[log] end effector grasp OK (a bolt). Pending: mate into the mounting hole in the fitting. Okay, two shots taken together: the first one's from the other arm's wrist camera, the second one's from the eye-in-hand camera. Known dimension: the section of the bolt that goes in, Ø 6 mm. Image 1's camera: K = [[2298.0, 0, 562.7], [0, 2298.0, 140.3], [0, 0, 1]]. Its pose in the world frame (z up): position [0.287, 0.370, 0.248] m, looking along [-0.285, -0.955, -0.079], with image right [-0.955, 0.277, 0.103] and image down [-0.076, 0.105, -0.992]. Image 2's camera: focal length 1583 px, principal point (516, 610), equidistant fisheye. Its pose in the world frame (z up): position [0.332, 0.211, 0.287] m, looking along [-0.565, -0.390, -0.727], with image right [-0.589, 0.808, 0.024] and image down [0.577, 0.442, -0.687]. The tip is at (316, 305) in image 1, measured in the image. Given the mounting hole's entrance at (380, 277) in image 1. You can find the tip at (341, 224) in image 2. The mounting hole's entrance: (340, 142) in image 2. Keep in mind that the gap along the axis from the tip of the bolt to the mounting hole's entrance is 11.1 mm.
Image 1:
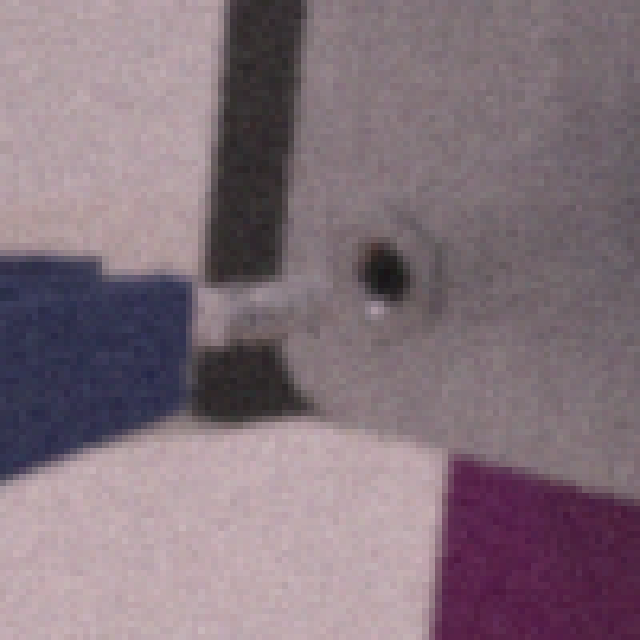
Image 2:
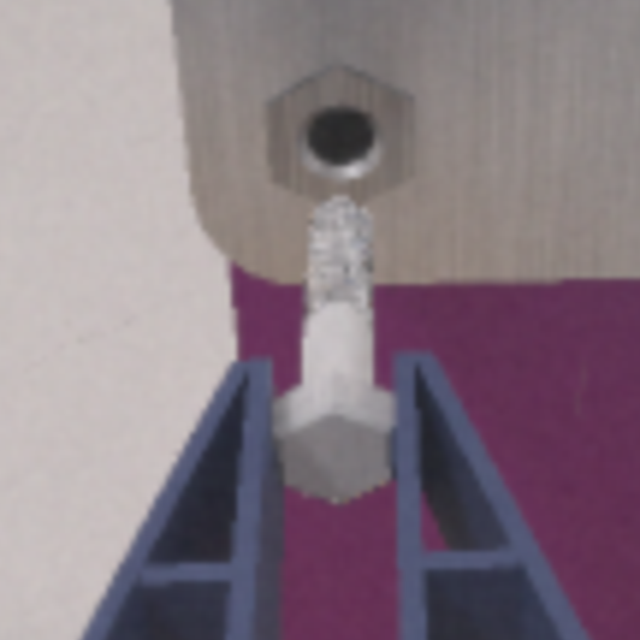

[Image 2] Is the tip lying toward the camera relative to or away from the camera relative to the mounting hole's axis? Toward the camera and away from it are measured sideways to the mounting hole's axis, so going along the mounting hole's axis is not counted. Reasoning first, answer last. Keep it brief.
Image 2: tip at (341, 224), mounting hole at (340, 142)
Image 1: tip at (316, 305), mounting hole at (380, 277)
Let g be the gap along the axis, d the offset away from image 2's camera, and s the offset to the right in image 2
s ≈ 0.3 mm
In image 2 it looks 7.6 mm out along the axis: 0.49 g + 0.87 d = 7.6
In image 1 it looks 2.4 mm across the axis (down is positive): 0.95 d + 0.3 s = 2.4
Solving: g = 11.2 mm, d = 2.4 mm
Final answer: away
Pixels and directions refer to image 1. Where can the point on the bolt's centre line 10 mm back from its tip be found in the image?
(255, 312)
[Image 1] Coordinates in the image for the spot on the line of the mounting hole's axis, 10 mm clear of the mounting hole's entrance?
(323, 282)
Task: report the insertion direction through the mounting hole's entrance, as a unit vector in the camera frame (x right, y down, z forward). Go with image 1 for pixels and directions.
[0.55, -0.01, 0.84]
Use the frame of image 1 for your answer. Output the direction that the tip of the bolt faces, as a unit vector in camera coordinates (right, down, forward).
[0.55, -0.01, 0.84]
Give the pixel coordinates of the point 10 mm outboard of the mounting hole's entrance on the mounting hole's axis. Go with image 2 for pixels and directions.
(338, 195)
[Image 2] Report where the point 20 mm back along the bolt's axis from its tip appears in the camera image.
(337, 353)
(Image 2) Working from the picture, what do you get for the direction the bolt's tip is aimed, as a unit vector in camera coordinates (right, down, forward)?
[-0.07, -0.72, 0.69]
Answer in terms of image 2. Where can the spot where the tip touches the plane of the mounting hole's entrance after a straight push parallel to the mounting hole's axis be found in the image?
(342, 164)
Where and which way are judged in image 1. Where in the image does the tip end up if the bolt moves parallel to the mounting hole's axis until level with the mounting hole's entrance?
(379, 298)
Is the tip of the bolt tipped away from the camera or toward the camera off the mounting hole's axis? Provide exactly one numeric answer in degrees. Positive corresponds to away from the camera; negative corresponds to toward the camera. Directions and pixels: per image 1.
0
